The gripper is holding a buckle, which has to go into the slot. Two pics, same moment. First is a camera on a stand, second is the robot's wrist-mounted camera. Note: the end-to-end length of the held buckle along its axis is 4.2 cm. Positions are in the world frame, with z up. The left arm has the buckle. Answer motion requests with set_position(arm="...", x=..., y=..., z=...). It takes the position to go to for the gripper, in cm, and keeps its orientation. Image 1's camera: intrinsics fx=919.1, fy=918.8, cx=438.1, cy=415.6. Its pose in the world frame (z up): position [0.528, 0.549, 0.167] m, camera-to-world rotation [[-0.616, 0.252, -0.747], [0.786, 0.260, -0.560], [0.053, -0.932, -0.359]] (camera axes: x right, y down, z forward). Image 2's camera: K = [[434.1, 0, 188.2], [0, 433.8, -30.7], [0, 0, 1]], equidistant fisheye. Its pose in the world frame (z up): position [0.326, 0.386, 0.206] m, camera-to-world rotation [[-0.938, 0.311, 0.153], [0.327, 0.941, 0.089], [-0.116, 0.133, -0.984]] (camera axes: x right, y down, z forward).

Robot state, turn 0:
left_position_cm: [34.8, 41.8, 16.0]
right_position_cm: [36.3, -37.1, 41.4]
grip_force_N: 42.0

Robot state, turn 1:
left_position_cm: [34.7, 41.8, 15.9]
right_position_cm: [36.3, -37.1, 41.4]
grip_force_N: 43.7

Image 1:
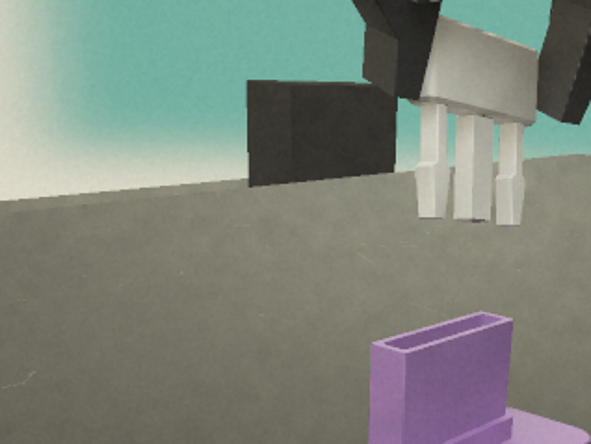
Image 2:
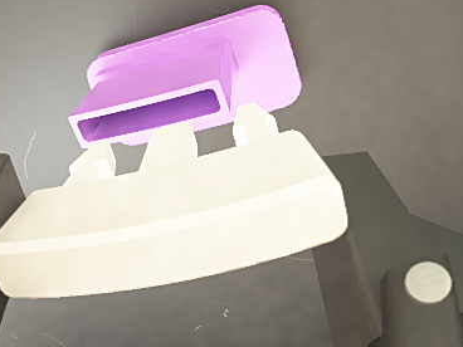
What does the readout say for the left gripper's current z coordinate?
15.9 cm

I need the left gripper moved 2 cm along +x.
set_position(arm="left", x=36.7, y=41.8, z=15.9)
